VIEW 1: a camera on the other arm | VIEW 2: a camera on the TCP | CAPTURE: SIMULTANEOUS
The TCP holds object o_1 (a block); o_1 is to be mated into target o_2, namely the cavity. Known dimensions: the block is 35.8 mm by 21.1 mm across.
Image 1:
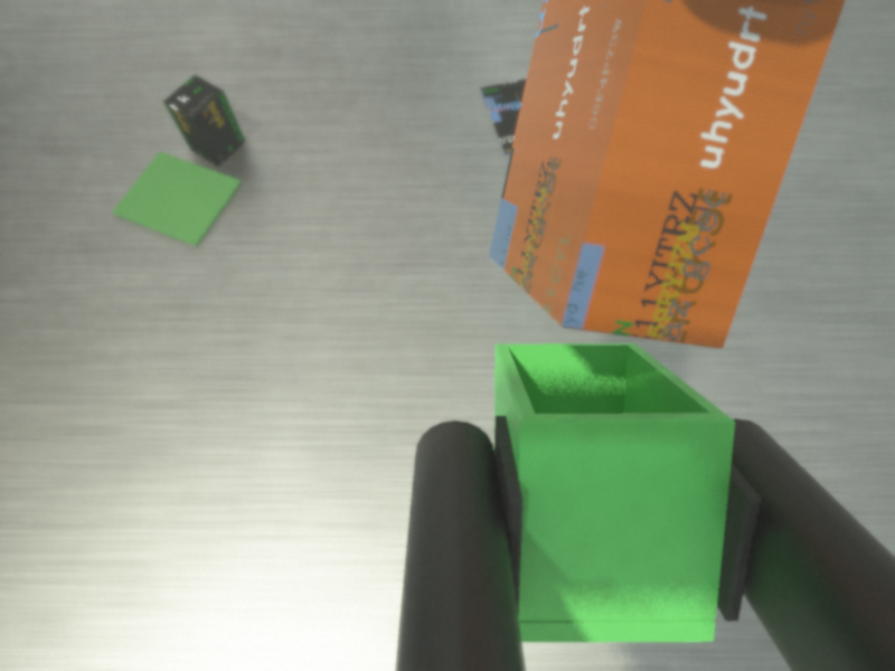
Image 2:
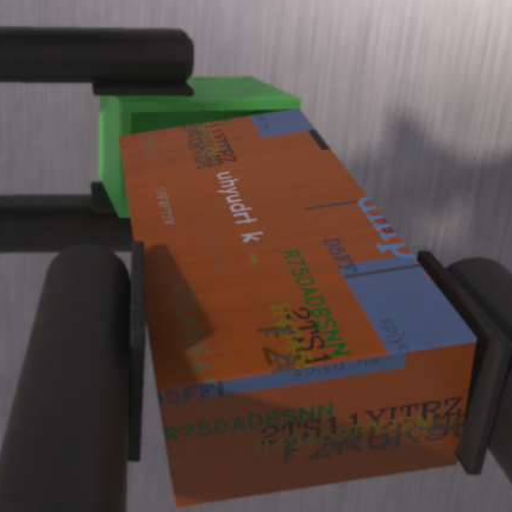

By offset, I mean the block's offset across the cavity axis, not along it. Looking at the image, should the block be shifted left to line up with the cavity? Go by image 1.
No

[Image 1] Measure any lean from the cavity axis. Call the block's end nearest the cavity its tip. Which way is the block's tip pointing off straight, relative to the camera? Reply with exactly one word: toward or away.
away

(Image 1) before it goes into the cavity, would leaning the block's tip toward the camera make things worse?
no

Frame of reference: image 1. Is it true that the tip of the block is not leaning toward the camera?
Yes

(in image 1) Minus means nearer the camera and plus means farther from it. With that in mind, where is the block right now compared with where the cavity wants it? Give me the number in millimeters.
-4.1 mm

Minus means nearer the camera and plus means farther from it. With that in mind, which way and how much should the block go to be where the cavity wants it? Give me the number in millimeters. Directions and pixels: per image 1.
+4.1 mm

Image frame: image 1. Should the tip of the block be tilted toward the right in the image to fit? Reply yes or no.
yes
